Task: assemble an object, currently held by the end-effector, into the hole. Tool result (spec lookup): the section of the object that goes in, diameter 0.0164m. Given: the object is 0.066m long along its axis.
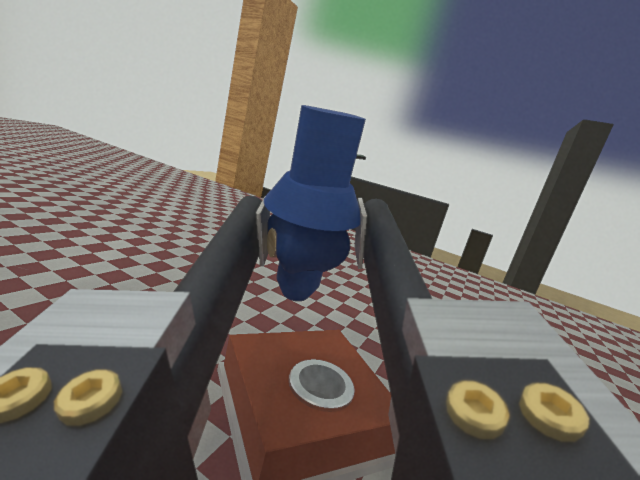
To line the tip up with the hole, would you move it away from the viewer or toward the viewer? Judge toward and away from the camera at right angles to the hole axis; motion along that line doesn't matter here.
toward
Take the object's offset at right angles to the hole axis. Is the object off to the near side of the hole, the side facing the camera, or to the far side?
far
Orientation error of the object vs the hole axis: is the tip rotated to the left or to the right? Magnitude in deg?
1° right
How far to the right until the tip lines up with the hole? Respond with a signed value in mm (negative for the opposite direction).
17.9
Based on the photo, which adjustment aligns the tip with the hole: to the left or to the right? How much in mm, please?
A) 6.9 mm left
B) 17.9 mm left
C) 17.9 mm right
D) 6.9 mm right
C
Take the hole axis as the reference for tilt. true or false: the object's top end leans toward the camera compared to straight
true
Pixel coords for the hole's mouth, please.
(322, 380)
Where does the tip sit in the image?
(295, 293)
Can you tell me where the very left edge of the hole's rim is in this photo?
(299, 374)
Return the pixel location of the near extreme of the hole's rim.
(319, 397)
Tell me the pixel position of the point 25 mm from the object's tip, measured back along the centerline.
(308, 234)
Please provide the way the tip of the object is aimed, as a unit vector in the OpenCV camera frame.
[-0.21, 0.88, 0.43]
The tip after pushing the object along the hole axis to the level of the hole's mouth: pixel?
(282, 347)
